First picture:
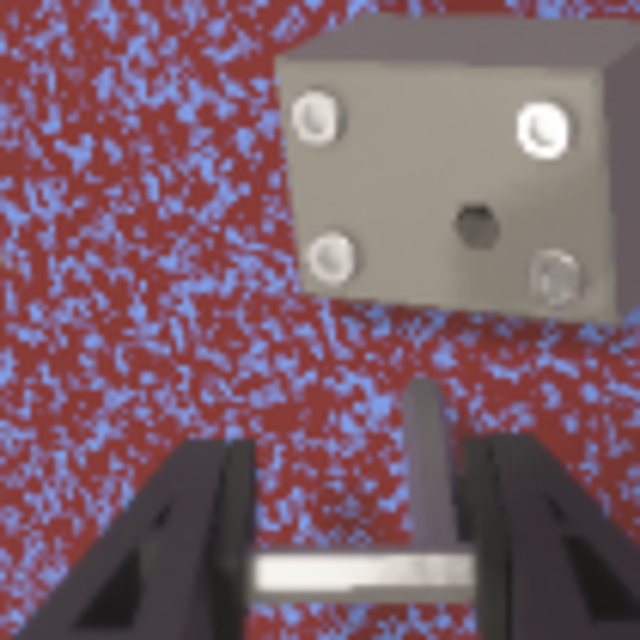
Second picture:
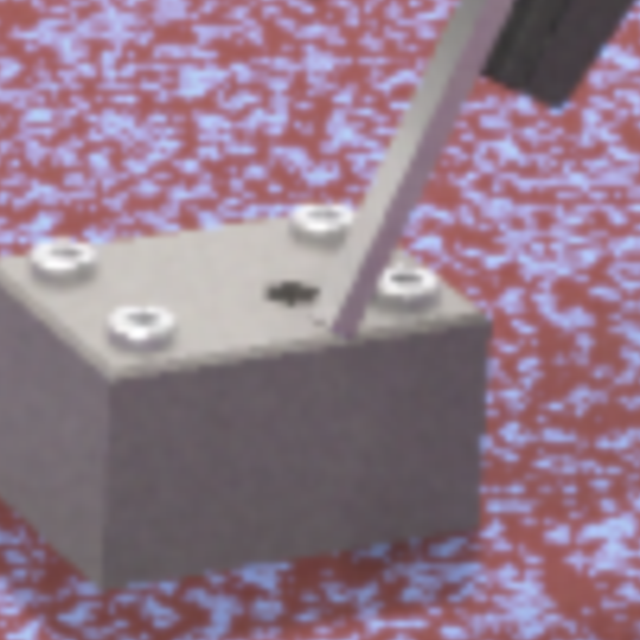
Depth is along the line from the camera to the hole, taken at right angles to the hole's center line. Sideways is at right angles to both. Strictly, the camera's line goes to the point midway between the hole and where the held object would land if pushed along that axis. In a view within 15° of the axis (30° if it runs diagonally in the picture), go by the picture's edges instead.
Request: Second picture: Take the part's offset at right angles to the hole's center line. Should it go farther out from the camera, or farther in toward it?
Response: Farther out from the camera, 17.9 mm.

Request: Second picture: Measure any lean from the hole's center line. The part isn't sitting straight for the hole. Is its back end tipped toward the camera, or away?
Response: Away

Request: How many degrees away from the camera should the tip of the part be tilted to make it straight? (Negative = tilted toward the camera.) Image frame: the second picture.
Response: 20°

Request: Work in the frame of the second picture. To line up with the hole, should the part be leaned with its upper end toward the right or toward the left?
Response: Its upper end should be leaned toward the left.

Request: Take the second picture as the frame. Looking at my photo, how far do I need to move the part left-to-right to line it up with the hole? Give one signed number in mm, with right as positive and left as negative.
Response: -3.3 mm

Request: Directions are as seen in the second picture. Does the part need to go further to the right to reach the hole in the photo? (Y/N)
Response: N

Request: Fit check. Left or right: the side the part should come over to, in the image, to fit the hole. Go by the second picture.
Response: Left
